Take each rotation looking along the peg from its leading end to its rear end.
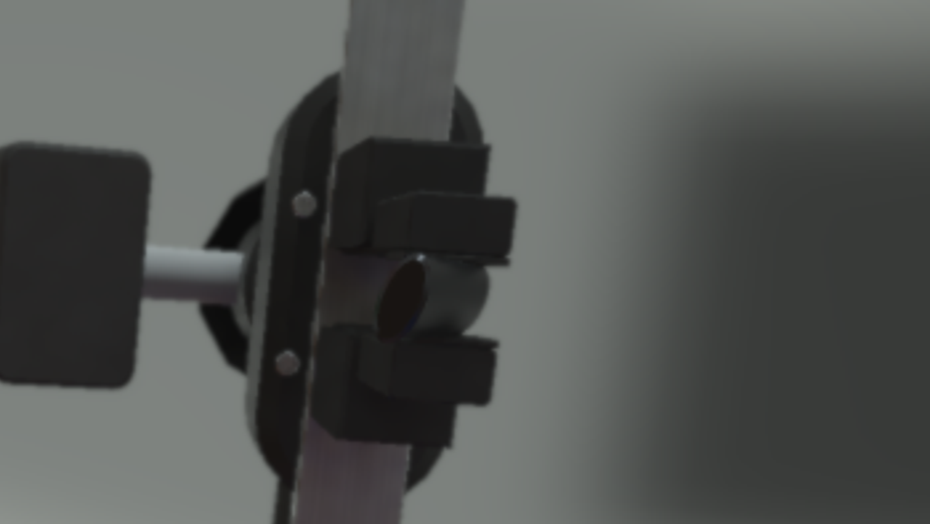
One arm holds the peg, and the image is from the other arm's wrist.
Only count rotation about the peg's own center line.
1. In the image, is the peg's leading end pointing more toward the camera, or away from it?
Toward
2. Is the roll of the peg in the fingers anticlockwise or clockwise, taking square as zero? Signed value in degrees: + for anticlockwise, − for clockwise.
-16.6
